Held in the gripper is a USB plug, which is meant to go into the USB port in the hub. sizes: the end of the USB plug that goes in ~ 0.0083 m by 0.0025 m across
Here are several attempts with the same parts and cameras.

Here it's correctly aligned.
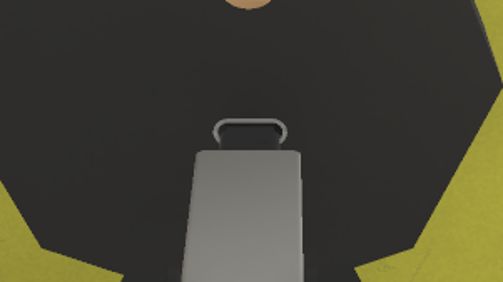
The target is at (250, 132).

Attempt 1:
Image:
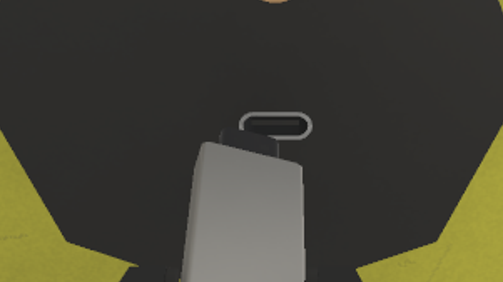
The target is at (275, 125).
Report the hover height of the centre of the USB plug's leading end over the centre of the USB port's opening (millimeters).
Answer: 2.4 mm

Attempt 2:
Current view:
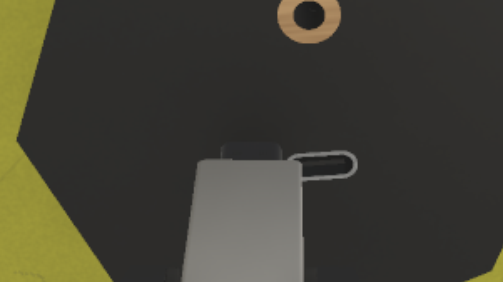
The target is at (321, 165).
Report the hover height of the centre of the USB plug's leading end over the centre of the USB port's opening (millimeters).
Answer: 0.2 mm

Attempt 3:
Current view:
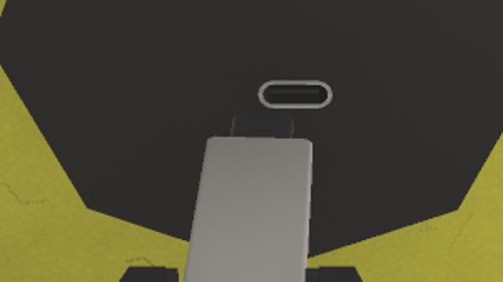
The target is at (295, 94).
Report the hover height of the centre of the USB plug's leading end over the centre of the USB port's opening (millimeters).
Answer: 3.7 mm

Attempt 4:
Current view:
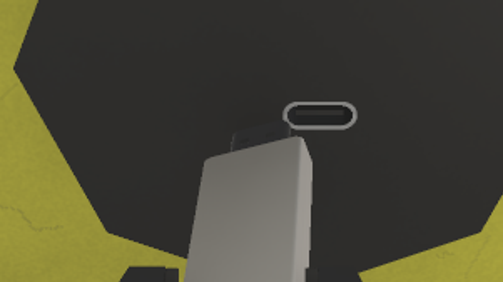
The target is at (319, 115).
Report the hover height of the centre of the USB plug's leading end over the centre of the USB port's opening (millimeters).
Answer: 1.6 mm

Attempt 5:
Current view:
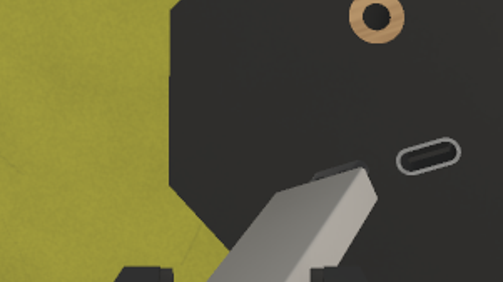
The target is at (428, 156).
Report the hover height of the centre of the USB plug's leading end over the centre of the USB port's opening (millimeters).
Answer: 21.3 mm

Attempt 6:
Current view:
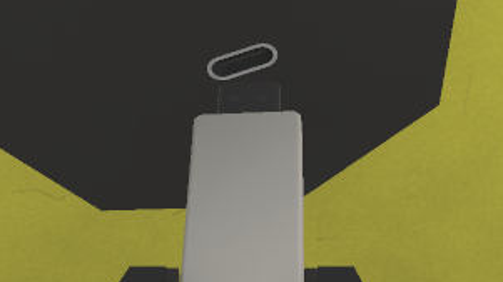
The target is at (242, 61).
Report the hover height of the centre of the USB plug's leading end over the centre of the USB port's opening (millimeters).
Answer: 7.6 mm

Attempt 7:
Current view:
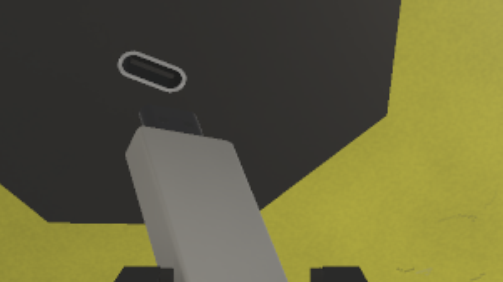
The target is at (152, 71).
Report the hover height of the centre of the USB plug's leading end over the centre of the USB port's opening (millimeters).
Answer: 12.1 mm
